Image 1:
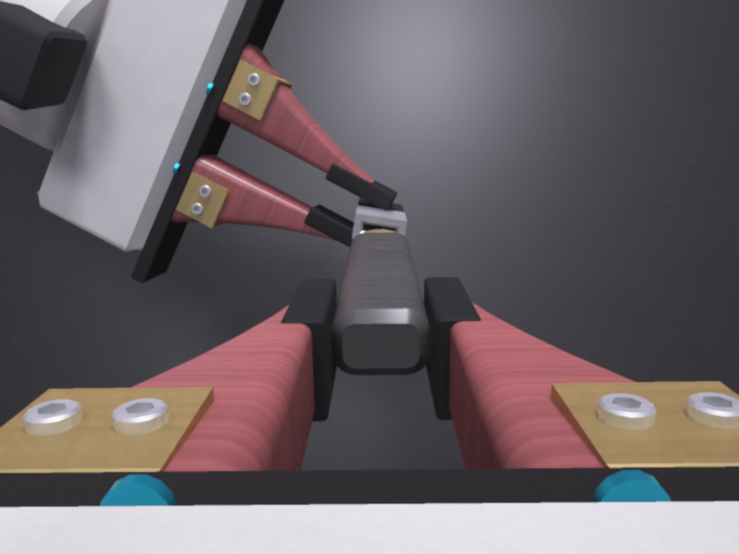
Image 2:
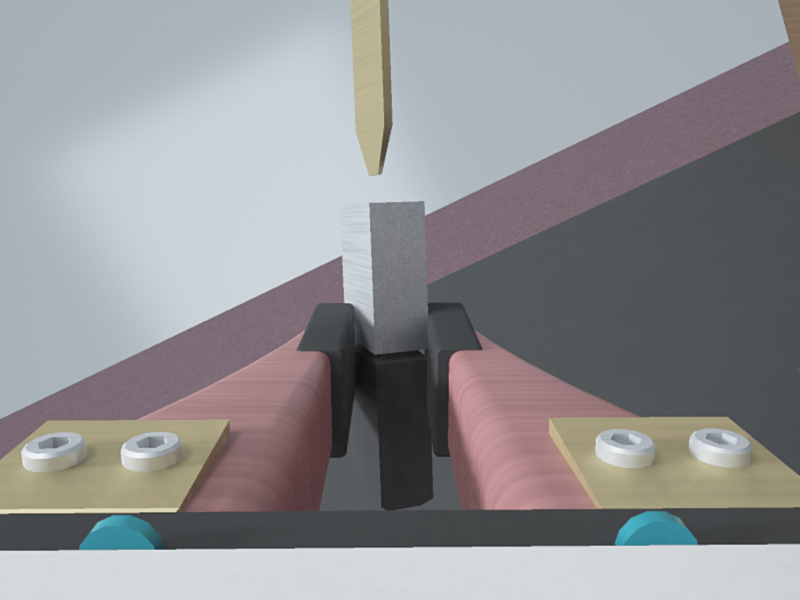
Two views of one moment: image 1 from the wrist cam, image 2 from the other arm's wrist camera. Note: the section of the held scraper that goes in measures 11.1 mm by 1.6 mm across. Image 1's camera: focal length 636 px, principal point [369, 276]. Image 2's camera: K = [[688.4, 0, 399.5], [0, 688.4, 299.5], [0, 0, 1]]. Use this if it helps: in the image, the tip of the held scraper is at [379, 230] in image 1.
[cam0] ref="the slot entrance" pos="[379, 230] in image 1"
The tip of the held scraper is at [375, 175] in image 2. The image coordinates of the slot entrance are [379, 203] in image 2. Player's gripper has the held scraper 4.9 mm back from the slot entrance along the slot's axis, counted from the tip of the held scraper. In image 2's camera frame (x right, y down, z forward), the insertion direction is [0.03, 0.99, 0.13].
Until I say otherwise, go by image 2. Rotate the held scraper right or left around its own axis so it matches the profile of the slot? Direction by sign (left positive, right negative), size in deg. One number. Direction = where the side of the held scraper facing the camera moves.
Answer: +10
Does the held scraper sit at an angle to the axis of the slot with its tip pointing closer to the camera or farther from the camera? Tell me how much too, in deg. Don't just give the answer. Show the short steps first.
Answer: Tip at [375, 175]
20 mm back along its center line: [370, 56]
If it were straight, that would be at [370, 56]
The difference has a component of 0.0 px farther from the camera
At about 1.32 px/mm, that's 0.0 / 1.32 = 0.0 mm
Its rear end leans asin(0.0 / 20) = 0° that way
Final answer: 0 degrees
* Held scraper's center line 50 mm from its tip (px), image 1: [379, 258]
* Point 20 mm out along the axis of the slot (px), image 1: [379, 239]
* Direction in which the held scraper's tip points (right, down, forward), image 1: [0.01, -0.23, 0.97]
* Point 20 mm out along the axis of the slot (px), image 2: [375, 85]
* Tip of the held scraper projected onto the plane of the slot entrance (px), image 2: [376, 203]
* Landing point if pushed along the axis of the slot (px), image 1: [379, 228]
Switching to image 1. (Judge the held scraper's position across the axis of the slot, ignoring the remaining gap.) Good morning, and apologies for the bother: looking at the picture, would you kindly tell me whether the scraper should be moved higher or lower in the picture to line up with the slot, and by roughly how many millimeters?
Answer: Lower, by 0.6 mm
